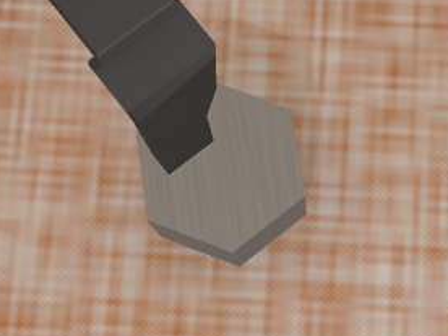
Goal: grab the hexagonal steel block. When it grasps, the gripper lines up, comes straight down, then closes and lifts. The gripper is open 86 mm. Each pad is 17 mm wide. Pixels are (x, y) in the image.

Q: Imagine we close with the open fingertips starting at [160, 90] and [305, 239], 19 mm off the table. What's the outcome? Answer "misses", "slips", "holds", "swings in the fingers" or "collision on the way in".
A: holds
